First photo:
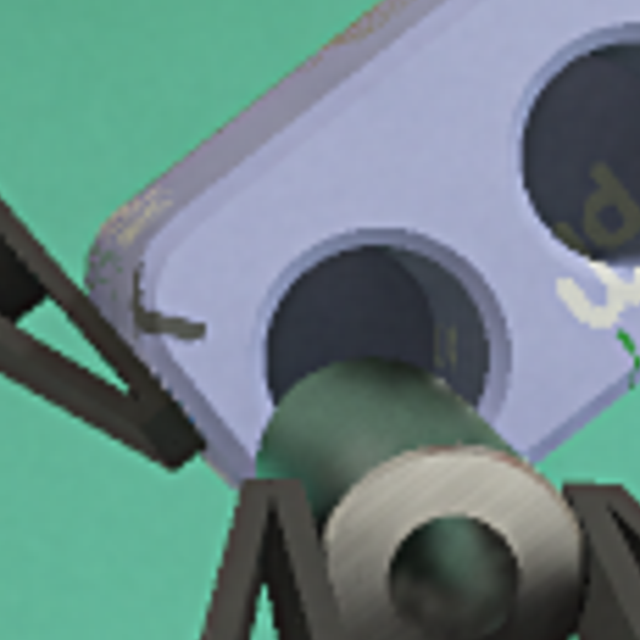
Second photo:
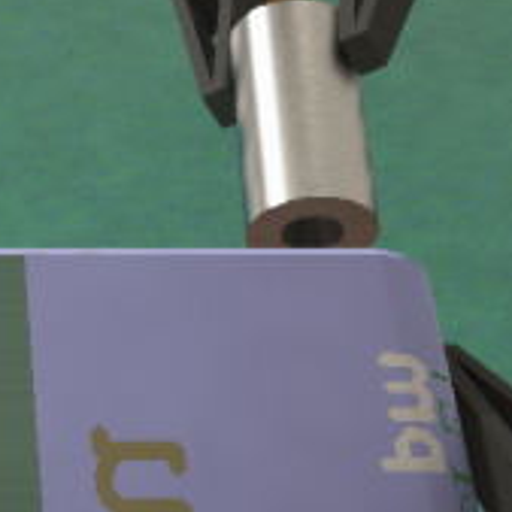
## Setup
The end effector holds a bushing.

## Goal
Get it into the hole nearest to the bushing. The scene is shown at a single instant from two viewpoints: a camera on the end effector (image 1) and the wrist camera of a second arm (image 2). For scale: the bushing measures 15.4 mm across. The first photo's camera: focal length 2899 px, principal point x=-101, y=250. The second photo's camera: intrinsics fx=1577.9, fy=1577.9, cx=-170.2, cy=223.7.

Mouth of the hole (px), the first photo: x=379, y=359
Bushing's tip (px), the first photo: x=370, y=470
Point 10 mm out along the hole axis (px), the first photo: x=406, y=369
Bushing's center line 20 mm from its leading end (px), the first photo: x=421, y=537
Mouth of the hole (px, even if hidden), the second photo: x=280, y=315
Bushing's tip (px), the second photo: x=312, y=233
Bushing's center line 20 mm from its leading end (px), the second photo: x=297, y=101
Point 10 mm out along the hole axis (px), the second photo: x=268, y=238
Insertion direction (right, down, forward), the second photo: [0.00, 0.86, -0.50]
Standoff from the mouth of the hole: 12.6 mm
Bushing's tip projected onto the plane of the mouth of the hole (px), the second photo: x=328, y=328
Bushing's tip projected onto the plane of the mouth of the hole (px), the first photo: x=339, y=452
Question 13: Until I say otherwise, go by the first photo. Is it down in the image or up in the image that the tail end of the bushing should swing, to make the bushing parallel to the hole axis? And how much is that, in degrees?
6 degrees up
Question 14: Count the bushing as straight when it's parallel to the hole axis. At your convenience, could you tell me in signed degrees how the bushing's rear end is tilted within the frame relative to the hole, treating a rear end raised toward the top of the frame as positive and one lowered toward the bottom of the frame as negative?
-6°
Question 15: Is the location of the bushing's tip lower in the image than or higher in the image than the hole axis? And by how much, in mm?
6.6 mm lower
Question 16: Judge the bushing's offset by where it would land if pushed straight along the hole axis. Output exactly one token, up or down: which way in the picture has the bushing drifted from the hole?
down
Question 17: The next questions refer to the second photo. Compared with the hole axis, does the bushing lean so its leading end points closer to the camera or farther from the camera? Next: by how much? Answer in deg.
5 degrees closer
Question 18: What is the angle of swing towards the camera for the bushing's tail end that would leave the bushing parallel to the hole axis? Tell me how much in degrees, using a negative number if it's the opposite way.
5
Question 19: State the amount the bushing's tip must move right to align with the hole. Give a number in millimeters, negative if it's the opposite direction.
-5.0
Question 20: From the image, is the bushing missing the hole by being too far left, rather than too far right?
No
